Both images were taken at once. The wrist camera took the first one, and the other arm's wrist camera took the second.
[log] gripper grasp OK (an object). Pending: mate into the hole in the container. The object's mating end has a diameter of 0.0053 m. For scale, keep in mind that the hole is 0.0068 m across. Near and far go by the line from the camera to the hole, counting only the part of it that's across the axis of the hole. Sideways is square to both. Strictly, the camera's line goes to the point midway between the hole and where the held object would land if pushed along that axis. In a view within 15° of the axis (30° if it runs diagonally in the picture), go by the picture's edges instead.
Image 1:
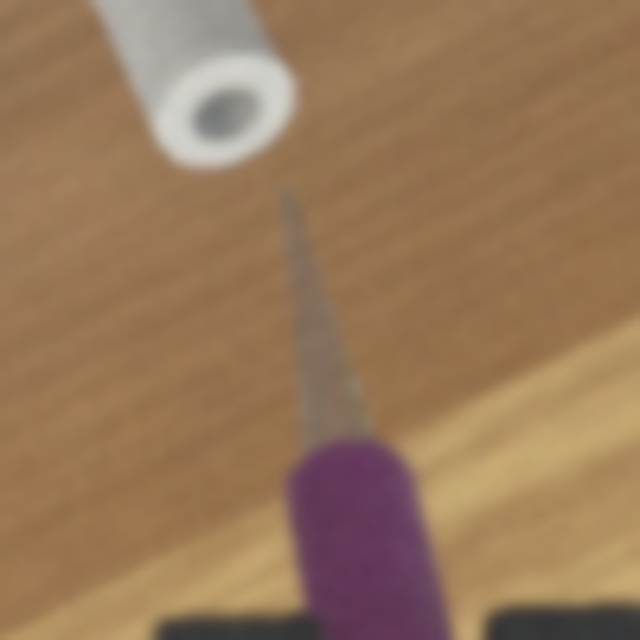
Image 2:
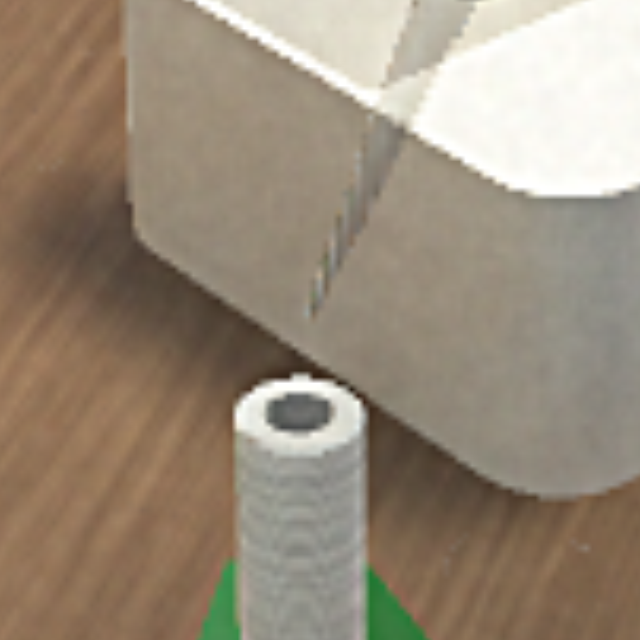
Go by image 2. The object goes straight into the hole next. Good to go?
No. Swing the object's tail end 20.2° to the left, pivoting on its tip. Shift the object 1.0 mm to the left and 2.1 mm further from the camera. Then push it straight in.
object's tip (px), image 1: [287, 193]
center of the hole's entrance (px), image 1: [226, 114]
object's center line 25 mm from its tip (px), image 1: [325, 374]
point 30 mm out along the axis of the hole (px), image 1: [355, 372]
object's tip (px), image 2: [309, 316]
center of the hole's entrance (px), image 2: [299, 412]
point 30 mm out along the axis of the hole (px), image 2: [296, 141]
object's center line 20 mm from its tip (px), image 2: [385, 138]
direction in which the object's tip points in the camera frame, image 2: [-0.30, 0.77, 0.56]
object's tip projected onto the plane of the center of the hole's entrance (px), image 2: [310, 425]
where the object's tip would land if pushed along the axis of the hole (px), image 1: [237, 94]

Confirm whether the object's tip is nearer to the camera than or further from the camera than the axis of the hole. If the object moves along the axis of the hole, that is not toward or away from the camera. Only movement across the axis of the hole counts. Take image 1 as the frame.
nearer
